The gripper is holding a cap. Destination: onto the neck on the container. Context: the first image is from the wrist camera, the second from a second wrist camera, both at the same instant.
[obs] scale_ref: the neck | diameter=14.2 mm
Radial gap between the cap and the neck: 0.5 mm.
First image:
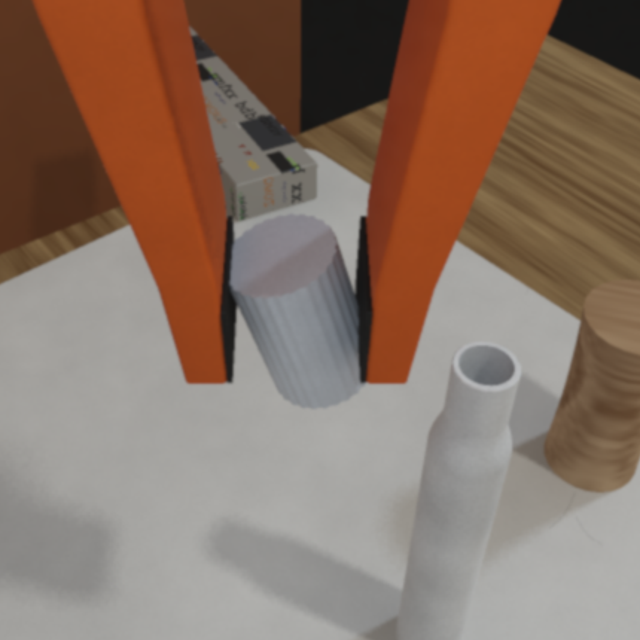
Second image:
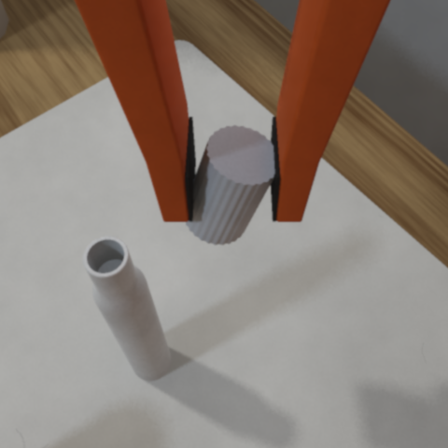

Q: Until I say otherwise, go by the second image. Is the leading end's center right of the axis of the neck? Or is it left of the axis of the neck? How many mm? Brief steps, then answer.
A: Leading end at (215, 216), neck at (105, 256)
Gap along the axis ≈ 8.8 mm
Pushed straight on, it lands at (216, 230)
Its miss has a component of 113.5 px right
Scale that way ≈ 3.21 px/mm
Offset = 113.5 / 3.21 = 35.4 mm
=> 35.4 mm right
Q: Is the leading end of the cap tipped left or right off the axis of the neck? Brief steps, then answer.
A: Leading end at (215, 216)
30 mm back along its center line: (242, 155)
If it were straight, that would be at (212, 159)
The difference has a component of 31.1 px right
At about 3.76 px/mm, that's 31.1 / 3.76 = 8.3 mm
Its rear end leans asin(8.3 / 30) = 16° that way, so its leading end points left
=> Left
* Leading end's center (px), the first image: (323, 366)
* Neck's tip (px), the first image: (486, 365)
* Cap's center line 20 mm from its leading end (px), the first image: (296, 297)
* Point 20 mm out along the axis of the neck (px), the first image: (502, 293)
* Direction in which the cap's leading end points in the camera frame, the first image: [0.27, 0.65, 0.71]
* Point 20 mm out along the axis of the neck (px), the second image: (91, 224)
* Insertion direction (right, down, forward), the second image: [0.00, 0.54, 0.84]
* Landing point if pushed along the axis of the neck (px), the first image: (322, 397)
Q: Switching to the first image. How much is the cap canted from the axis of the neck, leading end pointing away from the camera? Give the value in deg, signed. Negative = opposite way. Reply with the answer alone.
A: +7
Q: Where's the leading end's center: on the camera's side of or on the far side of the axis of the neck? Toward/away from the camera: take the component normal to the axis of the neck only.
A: Camera's side
